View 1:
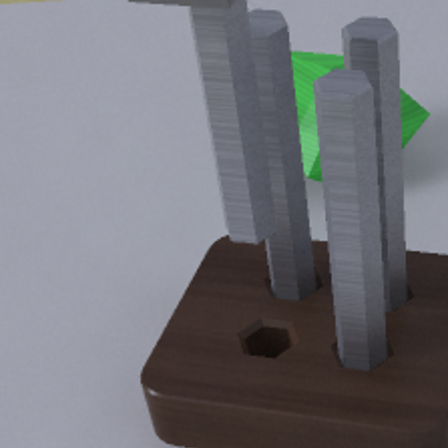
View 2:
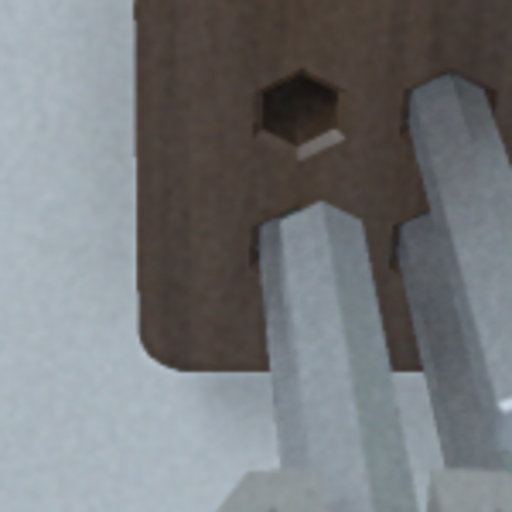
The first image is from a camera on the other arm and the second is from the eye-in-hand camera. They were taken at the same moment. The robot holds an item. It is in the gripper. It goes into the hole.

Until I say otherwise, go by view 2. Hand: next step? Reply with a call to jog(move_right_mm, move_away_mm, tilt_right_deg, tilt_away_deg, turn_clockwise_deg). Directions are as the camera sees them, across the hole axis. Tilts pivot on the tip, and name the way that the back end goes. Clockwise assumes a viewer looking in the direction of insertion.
jog(0.0, 0.0, 0, 0, 0)
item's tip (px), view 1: x=251, y=230
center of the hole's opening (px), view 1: x=268, y=337
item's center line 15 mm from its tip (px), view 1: x=235, y=125
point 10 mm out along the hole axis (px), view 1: x=259, y=280
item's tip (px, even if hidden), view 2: x=319, y=236
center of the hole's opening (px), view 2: x=300, y=115
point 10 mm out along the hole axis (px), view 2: x=310, y=179
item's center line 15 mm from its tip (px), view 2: x=339, y=362
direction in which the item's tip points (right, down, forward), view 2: [0.02, -0.50, 0.87]
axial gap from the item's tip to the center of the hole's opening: 18.0 mm
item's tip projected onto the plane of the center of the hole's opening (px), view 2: x=300, y=115
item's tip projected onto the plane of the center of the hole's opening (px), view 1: x=268, y=337
